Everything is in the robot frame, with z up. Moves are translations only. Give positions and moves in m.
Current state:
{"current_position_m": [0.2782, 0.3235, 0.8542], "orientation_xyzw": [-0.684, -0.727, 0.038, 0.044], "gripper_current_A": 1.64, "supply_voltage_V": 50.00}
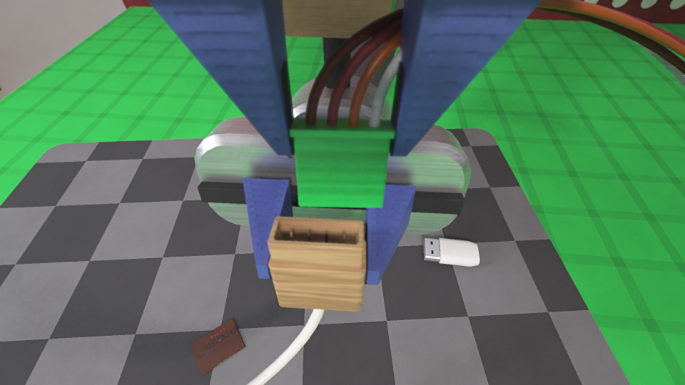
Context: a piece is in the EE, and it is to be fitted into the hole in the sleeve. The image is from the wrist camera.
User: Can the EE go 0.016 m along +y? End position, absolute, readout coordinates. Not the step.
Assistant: [0.2782, 0.3395, 0.8542]
